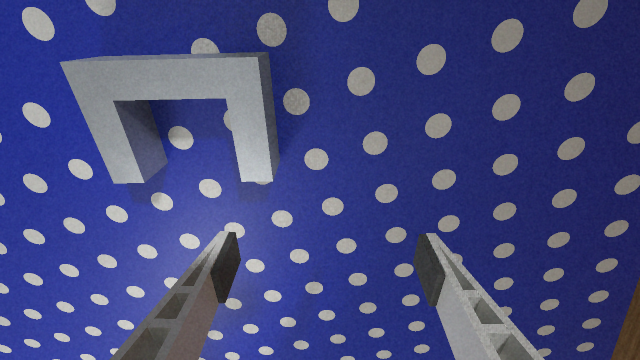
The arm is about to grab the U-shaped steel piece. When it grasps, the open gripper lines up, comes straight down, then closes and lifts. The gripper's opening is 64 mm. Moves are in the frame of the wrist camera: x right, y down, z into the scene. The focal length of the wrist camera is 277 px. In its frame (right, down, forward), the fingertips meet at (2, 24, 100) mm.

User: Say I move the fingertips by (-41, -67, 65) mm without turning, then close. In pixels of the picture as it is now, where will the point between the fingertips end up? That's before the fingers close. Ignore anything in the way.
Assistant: (255, 108)

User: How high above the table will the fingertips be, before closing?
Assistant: 9 mm

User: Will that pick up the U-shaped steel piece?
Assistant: Yes

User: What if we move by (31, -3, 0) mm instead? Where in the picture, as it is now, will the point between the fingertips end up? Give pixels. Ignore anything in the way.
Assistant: (412, 237)

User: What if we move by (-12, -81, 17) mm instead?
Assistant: (297, 46)

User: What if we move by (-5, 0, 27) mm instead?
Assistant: (315, 232)

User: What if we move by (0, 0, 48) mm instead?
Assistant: (324, 225)
